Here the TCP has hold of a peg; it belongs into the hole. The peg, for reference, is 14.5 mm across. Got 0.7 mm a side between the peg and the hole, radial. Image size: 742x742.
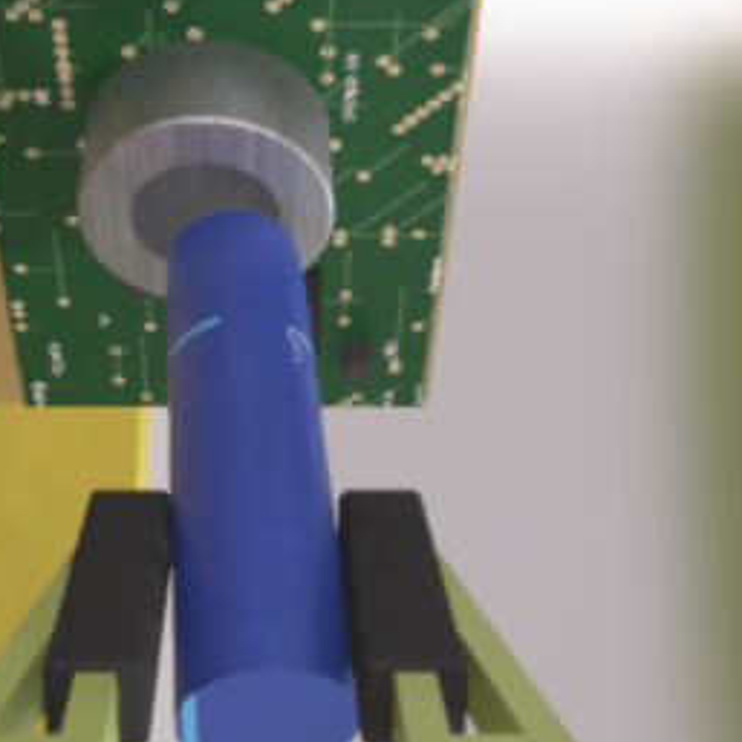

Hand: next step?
Tilt the peg's back end 3 deg left and 6 deg away from the camera, pivoting on its leading end. Shift the peg 3.1 mm left and 4.1 mm toward the camera. Then push it straight in.

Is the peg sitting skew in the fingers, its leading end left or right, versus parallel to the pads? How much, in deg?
left, 3 deg

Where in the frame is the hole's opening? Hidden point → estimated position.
[205, 218]

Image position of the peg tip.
[233, 264]

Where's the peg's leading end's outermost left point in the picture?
[165, 265]

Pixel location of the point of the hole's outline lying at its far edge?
[204, 270]

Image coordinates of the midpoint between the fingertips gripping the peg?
[255, 523]

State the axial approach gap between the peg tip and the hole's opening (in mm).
2.7 mm

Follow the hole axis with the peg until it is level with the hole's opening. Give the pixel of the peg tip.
[233, 246]

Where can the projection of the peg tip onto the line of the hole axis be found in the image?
[204, 236]
